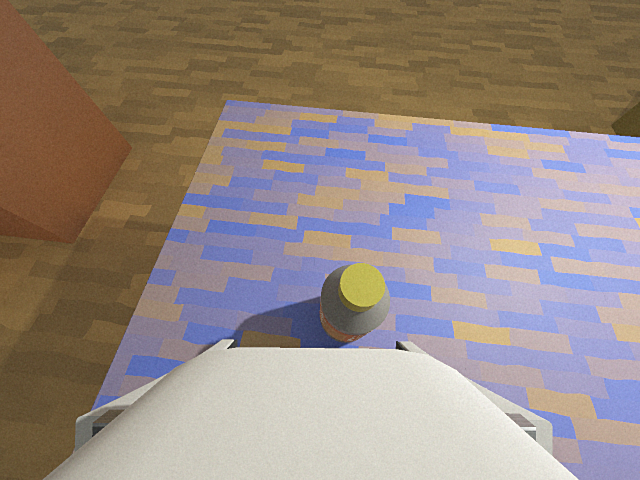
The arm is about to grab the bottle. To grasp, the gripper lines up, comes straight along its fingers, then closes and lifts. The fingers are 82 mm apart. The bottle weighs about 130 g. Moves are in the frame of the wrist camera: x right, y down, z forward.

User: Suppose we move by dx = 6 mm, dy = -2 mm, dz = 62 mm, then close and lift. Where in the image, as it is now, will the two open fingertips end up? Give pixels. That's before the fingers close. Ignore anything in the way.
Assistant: (271, 309) and (379, 311)

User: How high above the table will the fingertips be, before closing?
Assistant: 65 mm

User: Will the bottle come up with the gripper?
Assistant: No.
